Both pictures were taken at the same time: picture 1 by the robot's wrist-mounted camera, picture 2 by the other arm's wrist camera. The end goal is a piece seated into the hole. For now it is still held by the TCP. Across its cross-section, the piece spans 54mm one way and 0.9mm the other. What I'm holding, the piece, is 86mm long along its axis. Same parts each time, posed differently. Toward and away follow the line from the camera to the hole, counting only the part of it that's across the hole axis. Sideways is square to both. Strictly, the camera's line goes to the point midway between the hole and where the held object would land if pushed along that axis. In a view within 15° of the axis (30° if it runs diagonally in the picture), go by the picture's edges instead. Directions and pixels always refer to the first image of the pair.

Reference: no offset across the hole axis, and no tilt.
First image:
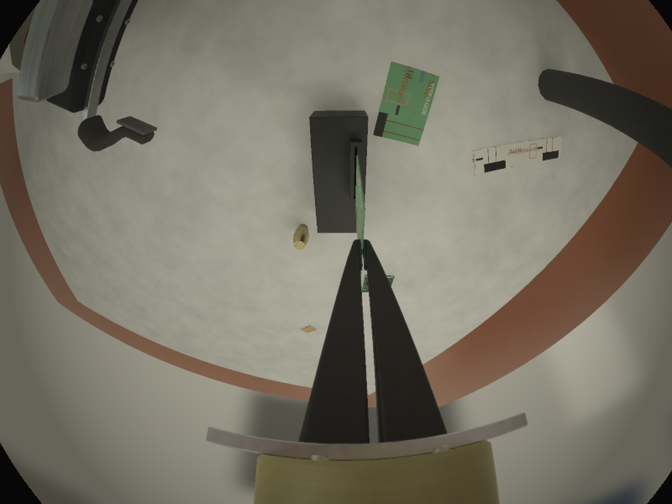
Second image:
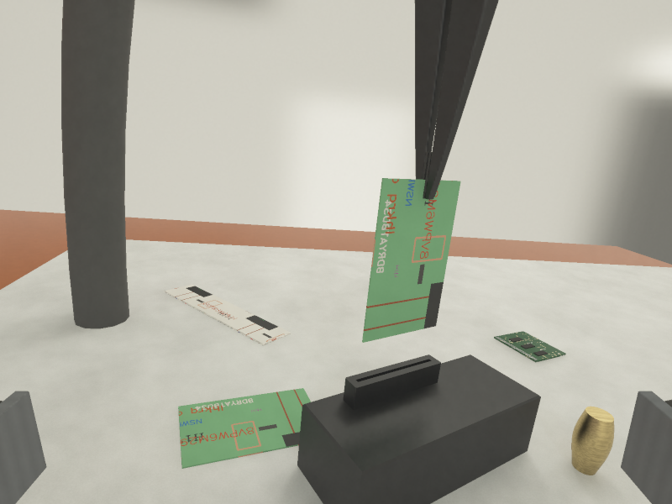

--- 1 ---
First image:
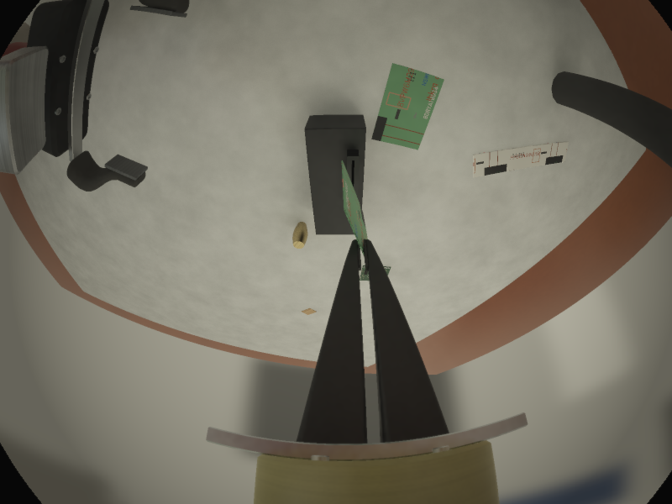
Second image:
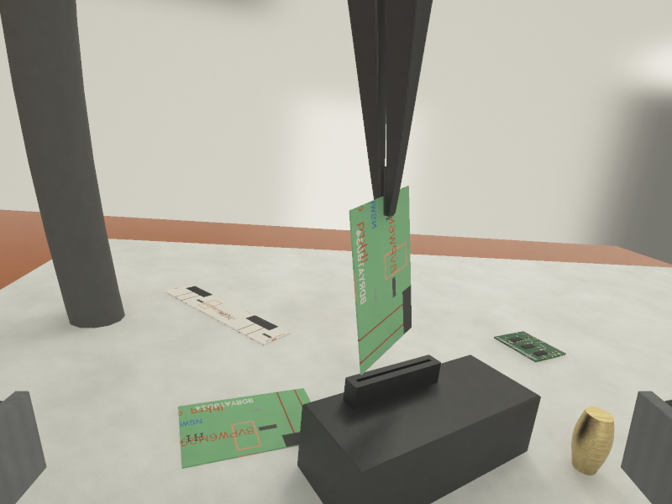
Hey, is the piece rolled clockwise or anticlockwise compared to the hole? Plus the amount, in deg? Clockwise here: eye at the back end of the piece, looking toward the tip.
anticlockwise, 20°

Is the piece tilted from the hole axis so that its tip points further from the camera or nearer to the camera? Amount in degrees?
further, 11°

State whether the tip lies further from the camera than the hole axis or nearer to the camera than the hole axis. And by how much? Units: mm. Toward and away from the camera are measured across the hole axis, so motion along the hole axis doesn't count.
nearer, 8.4 mm

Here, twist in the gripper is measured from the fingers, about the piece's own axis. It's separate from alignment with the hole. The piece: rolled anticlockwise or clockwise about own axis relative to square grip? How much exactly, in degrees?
anticlockwise, 20°

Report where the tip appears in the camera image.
[352, 187]

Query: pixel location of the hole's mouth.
[352, 185]

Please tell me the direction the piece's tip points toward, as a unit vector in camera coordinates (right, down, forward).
[-0.03, -0.62, 0.78]

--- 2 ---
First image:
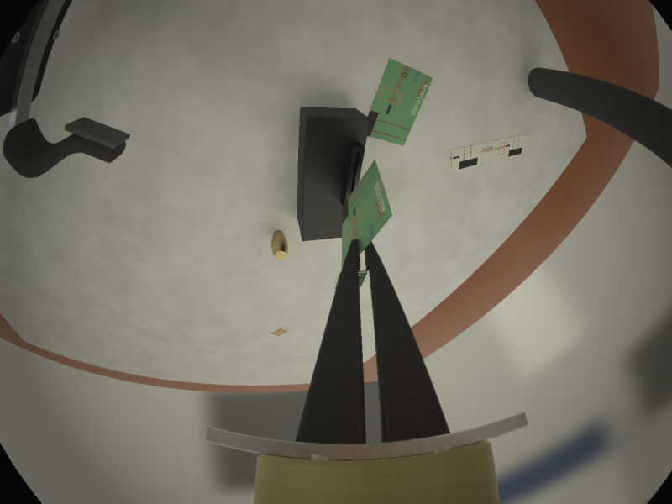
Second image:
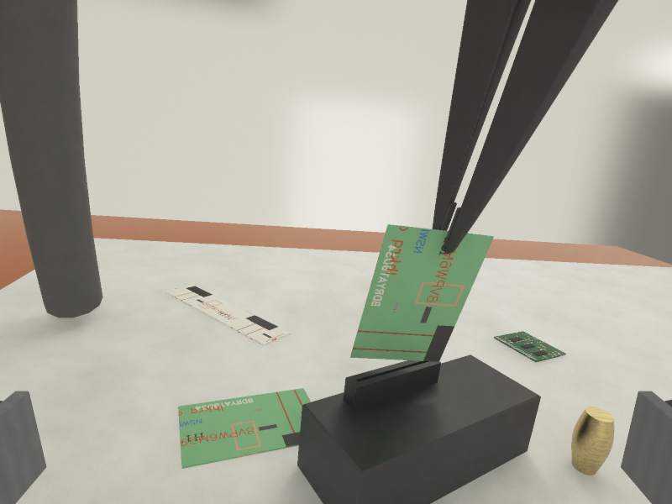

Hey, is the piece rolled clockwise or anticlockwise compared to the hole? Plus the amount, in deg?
clockwise, 23°

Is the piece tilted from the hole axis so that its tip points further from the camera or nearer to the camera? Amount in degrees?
further, 13°

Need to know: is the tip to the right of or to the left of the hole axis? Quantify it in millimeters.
right, 1.5 mm

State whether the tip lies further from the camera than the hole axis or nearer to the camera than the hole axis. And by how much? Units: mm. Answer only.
further, 2.3 mm

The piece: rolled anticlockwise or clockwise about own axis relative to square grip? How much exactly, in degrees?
clockwise, 30°

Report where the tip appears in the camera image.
[358, 184]

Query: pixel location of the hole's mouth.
[353, 180]

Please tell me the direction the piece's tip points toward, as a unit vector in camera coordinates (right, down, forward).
[0.00, -0.66, 0.75]

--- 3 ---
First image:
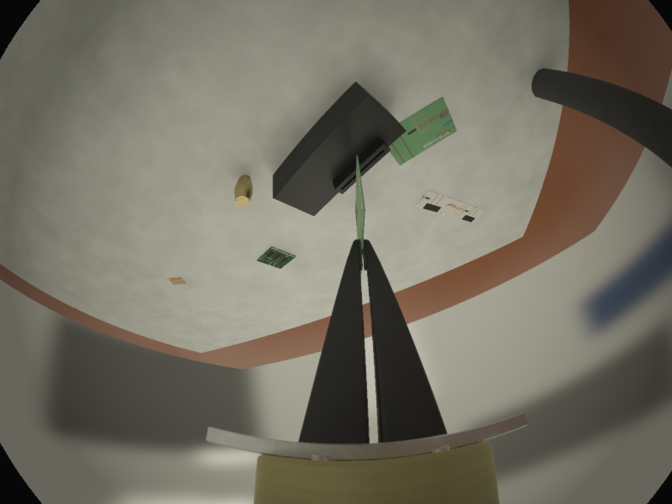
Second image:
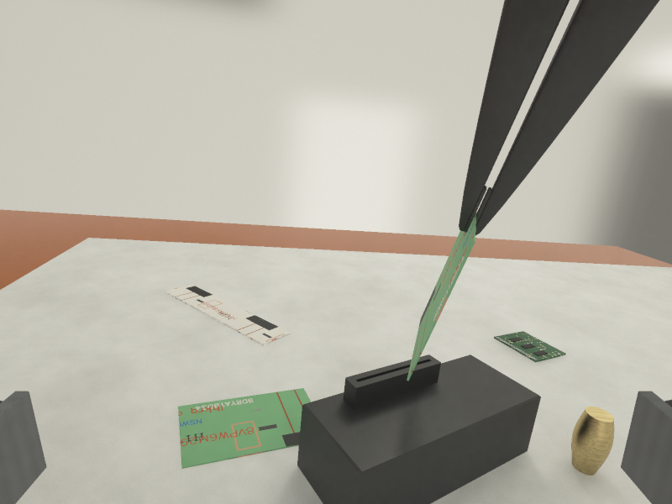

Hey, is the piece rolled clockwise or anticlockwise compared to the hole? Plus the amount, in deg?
anticlockwise, 42°

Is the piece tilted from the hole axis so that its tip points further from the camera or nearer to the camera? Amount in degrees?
further, 18°

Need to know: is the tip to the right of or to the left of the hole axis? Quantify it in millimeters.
left, 9.3 mm

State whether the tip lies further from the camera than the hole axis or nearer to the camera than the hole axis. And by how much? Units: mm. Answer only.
further, 0.4 mm

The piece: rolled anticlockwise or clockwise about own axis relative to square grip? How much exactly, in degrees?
0°

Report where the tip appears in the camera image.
[356, 184]

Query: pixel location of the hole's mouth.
[361, 170]

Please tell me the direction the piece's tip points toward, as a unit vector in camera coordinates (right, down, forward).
[0.00, -0.66, 0.75]
